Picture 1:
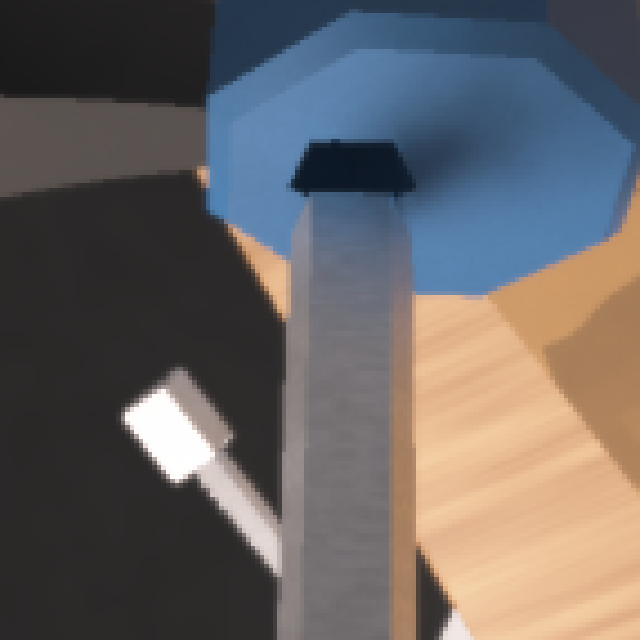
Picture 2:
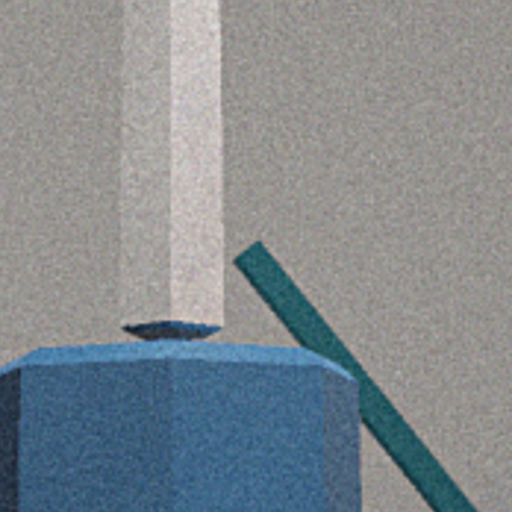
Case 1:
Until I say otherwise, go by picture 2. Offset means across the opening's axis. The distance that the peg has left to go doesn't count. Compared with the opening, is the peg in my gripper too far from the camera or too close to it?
It's too close to the camera.
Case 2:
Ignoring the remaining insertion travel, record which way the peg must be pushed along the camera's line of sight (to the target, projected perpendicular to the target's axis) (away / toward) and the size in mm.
Away, 1.2 mm
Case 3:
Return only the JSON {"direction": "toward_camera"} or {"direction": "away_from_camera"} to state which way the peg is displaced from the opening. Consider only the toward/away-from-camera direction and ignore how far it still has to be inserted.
{"direction": "toward_camera"}
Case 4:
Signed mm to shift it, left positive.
3.3 mm
